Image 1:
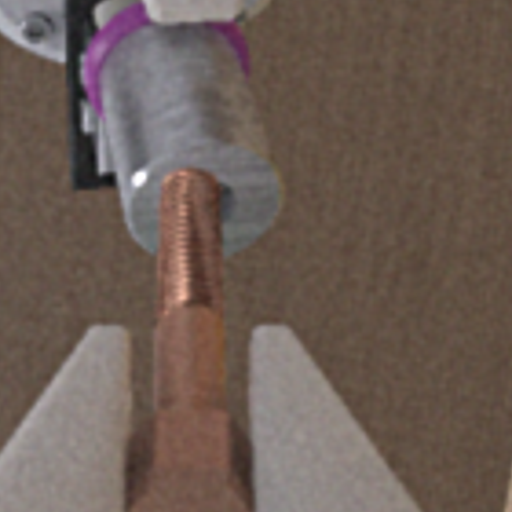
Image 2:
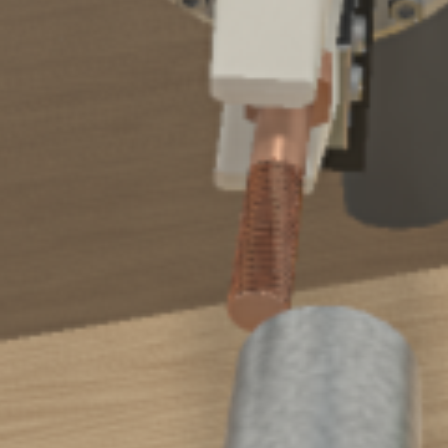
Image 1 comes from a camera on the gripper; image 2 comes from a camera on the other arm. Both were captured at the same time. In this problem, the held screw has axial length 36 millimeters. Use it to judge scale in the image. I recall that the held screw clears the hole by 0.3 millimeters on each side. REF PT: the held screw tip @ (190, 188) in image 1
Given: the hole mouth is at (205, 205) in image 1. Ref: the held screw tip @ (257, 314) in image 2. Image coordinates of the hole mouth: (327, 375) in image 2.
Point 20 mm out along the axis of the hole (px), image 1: (247, 351)
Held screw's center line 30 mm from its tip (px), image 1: (189, 446)
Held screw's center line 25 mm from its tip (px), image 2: (282, 134)
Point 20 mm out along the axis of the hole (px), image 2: (338, 244)
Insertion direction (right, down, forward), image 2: [-0.07, 0.55, -0.83]
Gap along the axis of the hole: 5 mm
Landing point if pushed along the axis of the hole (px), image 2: (252, 349)
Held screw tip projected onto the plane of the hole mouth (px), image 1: (181, 156)
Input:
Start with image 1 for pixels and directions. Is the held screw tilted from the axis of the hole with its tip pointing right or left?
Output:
Right
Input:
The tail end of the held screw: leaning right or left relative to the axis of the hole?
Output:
Left
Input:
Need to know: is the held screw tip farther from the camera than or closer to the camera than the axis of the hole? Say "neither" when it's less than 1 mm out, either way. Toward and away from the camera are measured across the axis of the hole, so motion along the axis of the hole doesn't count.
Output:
Closer
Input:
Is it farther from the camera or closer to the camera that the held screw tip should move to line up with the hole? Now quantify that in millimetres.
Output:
Farther, 7 mm
